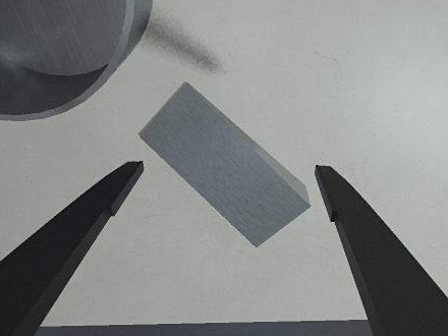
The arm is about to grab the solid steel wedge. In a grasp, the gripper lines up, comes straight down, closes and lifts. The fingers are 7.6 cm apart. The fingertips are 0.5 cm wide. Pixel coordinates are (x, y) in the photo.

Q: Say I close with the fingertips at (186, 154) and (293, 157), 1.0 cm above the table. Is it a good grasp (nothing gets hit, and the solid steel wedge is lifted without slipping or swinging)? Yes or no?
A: No
